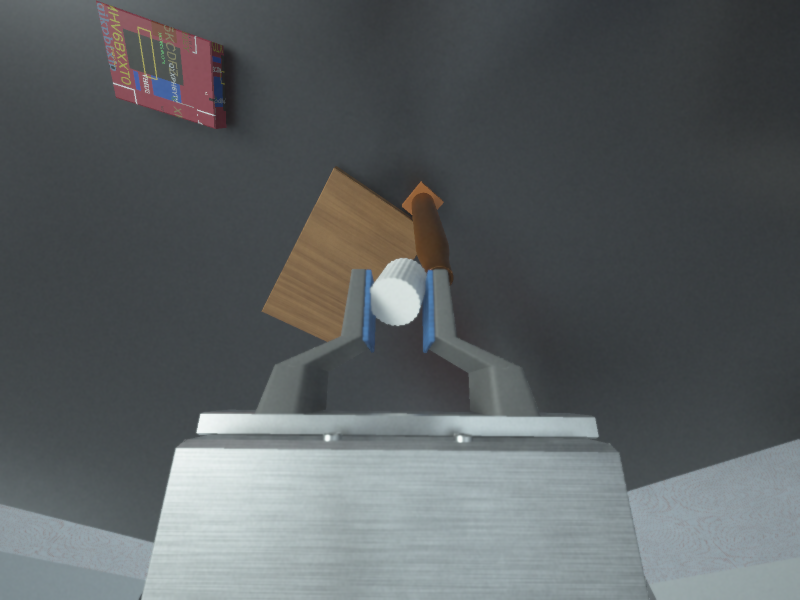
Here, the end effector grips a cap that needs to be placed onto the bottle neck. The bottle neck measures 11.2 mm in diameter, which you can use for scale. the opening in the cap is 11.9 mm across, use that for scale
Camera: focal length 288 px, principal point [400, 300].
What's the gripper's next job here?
Tilt the cap's rear end 11° right and 9° away from the camera, pivoting on its leading end. Shift the cap 12.7 mm right and 4.3 mm away from the camera. Then guide it straight on.
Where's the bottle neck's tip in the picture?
[439, 279]
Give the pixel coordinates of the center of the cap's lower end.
[404, 279]
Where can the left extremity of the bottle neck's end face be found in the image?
[424, 281]
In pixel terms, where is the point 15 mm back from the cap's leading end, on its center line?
[395, 297]
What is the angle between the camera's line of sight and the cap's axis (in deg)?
25°
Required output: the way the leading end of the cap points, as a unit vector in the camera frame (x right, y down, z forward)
[0.21, -0.45, 0.87]
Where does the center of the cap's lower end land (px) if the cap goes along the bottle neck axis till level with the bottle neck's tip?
[404, 273]
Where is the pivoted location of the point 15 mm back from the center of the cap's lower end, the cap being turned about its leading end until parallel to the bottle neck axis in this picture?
[405, 303]
